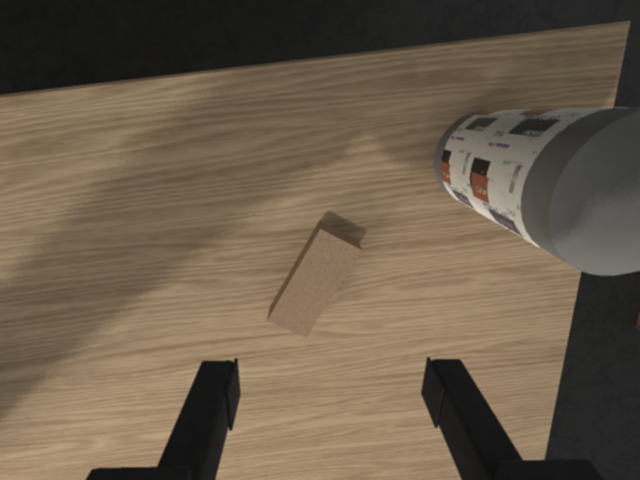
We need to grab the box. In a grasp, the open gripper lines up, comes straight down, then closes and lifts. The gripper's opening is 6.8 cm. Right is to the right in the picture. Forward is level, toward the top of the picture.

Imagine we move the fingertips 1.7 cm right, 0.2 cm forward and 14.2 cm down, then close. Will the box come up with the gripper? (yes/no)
no

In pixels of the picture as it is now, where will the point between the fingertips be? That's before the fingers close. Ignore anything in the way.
(341, 236)

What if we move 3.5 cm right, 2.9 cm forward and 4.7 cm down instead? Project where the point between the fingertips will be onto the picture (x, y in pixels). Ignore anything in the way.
(400, 251)

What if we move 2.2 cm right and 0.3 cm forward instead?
(392, 367)

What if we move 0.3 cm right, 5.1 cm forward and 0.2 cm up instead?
(343, 249)

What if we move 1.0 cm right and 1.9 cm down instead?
(353, 341)
